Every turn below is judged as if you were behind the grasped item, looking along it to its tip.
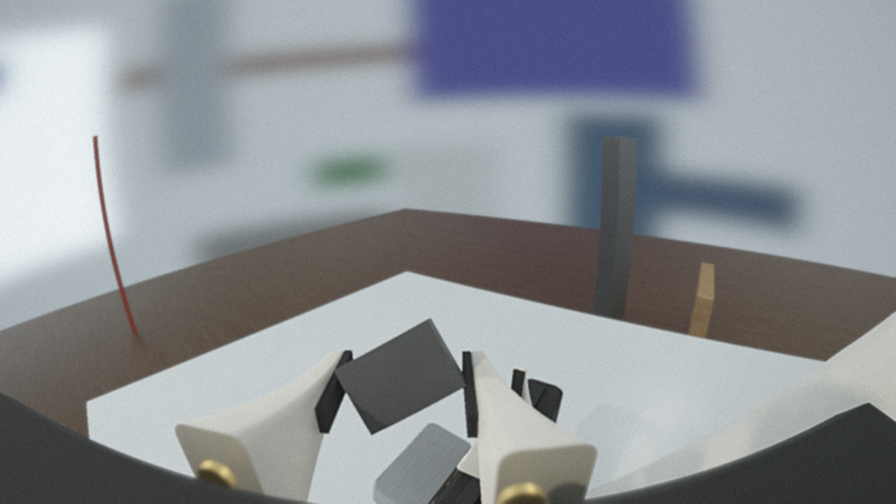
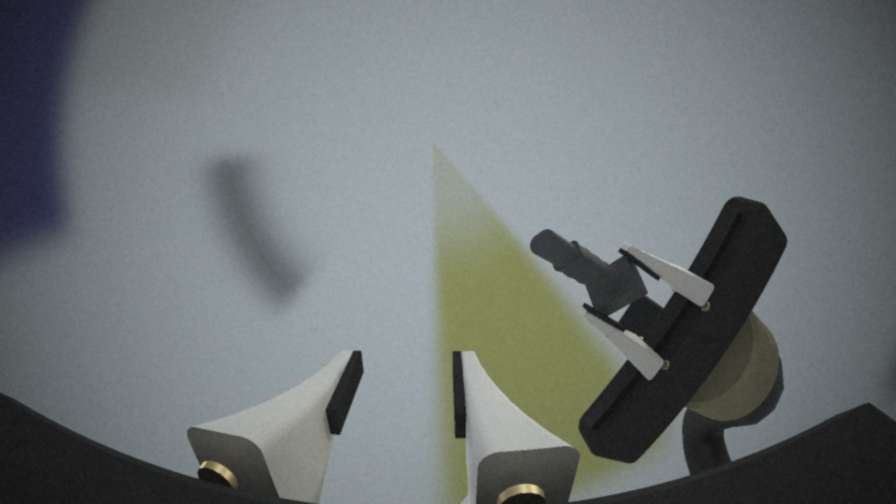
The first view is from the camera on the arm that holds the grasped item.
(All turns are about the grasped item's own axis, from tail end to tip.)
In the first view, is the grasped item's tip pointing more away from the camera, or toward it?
away
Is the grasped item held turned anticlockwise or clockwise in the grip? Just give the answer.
anticlockwise
